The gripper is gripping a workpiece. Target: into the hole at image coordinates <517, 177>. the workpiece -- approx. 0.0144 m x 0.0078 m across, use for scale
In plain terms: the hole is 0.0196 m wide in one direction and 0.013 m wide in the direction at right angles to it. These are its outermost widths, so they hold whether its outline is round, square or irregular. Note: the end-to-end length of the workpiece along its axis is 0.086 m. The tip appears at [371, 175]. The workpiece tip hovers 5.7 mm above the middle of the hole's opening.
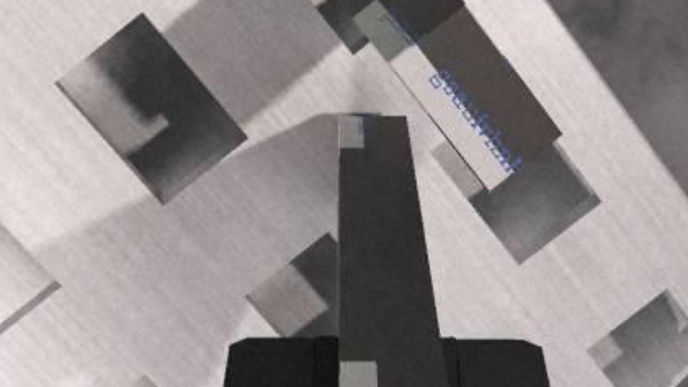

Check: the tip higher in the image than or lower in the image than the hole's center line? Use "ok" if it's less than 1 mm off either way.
Higher
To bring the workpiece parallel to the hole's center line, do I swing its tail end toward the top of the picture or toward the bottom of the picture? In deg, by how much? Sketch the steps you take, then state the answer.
Tip at [371, 175]
50 mm back along its center line: [382, 342]
If it were straight, that would be at [480, 356]
The difference has a component of 17.3 px toward the top of the picture
At about 10.27 px/mm, that's 17.3 / 10.27 = 1.7 mm
Its tail end leans asin(1.7 / 50) = 2° that way, so its tip points toward the bottom of the picture
So: 2 deg down
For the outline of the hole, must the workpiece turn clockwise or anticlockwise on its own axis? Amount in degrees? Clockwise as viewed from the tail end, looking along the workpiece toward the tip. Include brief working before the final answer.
Across its tip, its midline runs from [338, 174] to [405, 175]
Matched to the hole, that would run from [344, 194] to [398, 155]
So it's rolled about 38° clockwise
So: 38 deg anticlockwise
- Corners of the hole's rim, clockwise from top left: [429, 152], [515, 85], [602, 202], [519, 265]
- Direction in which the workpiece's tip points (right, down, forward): [0.00, -0.33, 0.94]
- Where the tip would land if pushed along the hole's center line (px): [362, 159]
